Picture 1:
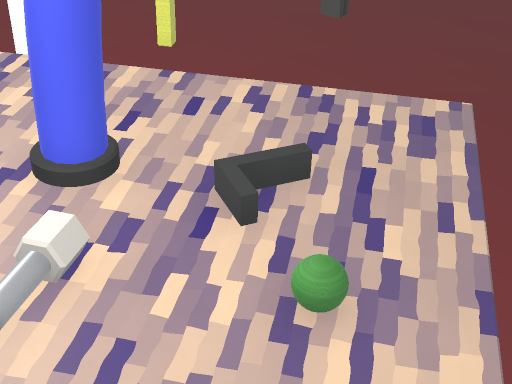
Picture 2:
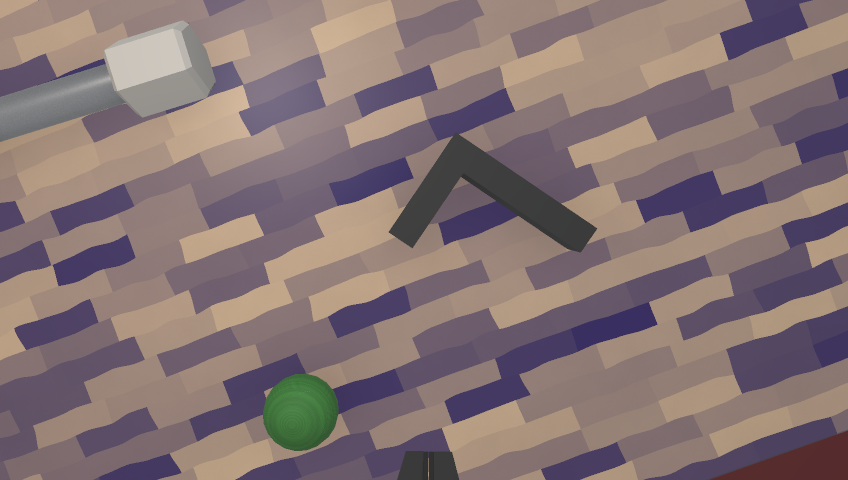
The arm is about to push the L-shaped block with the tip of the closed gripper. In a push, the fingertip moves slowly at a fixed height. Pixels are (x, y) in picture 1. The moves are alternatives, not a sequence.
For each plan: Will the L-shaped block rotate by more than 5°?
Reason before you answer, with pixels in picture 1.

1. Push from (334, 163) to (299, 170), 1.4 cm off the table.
Center of mass: (255, 177)
Looking along the push, its line passes 0.1 cm right of the center of mass.
That leaves almost no lever to turn it.
Answer: No.

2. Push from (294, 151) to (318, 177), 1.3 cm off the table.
Center of mass: (255, 177)
Looking along the push, its line passes 6.1 cm left of the center of mass.
Pushing on the left turns it clockwise.
Answer: Yes.

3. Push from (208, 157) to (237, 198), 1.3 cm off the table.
Center of mass: (255, 177)
Looking along the push, its line passes 2.8 cm right of the center of mass.
Pushing on the right turns it counterclockwise.
Answer: Yes.

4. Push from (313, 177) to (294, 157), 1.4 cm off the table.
Center of mass: (255, 177)
Looking along the push, its line passes 5.6 cm right of the center of mass.
Pushing on the right turns it counterclockwise.
Answer: Yes.

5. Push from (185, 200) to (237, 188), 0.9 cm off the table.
Center of mass: (255, 177)
The line of the push goes through the center of mass.
That leaves almost no lever to turn it.
Answer: No.
